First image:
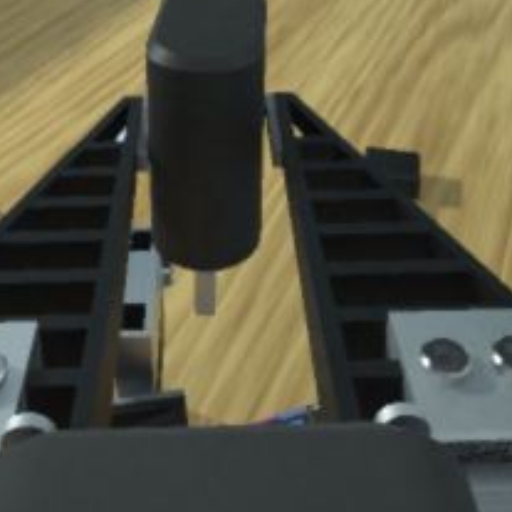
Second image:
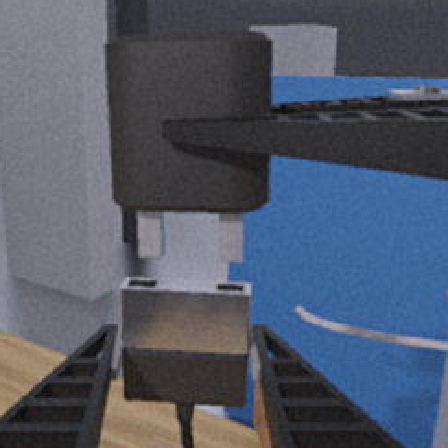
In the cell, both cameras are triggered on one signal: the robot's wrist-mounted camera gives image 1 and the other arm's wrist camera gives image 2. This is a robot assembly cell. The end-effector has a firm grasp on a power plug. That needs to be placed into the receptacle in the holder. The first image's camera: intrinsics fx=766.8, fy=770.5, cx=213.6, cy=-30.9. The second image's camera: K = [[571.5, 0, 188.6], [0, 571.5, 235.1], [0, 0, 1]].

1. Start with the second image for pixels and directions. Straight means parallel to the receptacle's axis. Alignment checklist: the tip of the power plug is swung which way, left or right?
right
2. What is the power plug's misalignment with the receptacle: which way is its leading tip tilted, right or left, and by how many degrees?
Right, 2 degrees
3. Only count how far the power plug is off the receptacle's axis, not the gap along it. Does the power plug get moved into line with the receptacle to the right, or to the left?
left
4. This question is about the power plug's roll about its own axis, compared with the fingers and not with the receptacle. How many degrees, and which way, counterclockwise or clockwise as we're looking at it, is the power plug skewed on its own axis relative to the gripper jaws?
5 degrees clockwise
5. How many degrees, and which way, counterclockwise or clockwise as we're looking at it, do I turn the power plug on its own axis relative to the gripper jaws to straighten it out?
5 degrees counterclockwise
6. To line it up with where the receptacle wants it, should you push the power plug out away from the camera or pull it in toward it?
Pull in
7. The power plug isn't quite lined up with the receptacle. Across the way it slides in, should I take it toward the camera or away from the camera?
toward
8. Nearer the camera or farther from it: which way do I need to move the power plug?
Nearer the camera.
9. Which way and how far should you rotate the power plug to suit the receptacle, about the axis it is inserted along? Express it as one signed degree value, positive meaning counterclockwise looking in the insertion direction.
+5°
